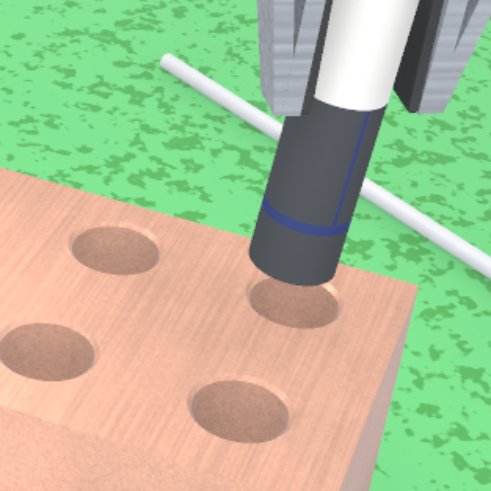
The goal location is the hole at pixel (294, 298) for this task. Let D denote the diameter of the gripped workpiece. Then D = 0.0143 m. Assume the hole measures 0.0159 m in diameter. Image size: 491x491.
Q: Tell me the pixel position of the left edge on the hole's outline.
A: [250, 290]

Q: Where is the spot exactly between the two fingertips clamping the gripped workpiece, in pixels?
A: [352, 102]

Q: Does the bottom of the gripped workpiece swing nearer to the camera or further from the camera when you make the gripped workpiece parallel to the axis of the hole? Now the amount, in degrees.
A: Further, 4°

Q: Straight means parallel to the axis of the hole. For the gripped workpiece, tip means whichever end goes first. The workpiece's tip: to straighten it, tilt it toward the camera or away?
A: Away, by 4°.

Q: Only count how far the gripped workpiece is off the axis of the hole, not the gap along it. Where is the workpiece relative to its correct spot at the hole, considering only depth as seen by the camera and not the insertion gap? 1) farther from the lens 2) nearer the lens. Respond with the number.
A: 2

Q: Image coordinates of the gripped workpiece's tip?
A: [291, 263]

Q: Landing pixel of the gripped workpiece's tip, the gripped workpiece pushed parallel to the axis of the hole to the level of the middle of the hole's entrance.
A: [272, 361]

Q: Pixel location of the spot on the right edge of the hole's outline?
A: [339, 307]

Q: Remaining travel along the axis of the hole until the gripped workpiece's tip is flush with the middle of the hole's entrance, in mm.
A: 20 mm

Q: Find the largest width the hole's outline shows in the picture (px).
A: 91 px

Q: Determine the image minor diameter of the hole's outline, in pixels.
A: 51 px

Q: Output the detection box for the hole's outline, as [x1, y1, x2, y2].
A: [250, 272, 339, 325]

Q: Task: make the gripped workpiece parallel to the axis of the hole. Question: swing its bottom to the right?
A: Yes

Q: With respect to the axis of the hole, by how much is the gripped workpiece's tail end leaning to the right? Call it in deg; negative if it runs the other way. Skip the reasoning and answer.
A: +5

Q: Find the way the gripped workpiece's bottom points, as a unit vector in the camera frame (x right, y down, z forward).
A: [-0.19, 0.85, 0.50]

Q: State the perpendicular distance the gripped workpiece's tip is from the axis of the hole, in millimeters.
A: 19 mm
